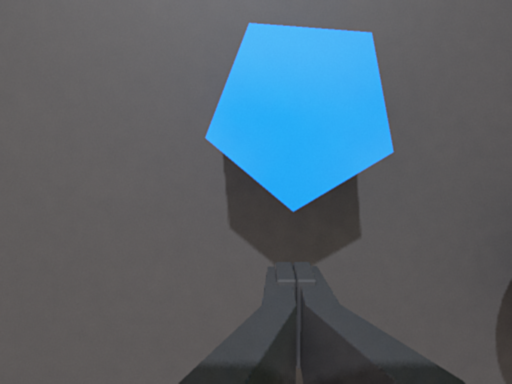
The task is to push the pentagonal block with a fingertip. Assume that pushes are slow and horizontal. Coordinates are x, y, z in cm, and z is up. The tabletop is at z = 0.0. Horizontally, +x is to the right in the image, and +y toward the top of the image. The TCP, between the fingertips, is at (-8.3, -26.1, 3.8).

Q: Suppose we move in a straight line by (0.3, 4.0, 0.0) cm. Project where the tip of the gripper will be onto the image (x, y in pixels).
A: (305, 173)

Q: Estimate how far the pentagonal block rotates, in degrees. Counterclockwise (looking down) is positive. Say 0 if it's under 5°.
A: 0

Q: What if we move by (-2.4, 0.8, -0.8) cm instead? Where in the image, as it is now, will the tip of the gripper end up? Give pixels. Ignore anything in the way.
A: (217, 268)

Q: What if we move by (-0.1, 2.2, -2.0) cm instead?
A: (286, 217)
